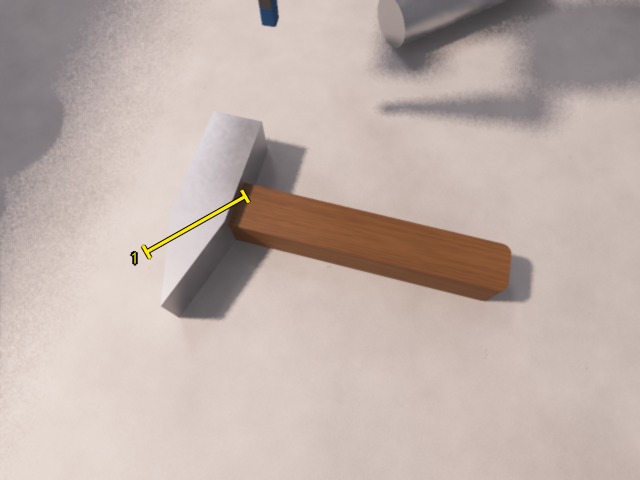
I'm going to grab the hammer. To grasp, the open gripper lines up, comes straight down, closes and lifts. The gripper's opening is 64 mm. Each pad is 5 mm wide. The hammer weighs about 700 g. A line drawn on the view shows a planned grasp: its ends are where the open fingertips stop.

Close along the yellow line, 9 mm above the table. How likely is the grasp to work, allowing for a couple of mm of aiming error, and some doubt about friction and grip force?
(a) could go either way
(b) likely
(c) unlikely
c
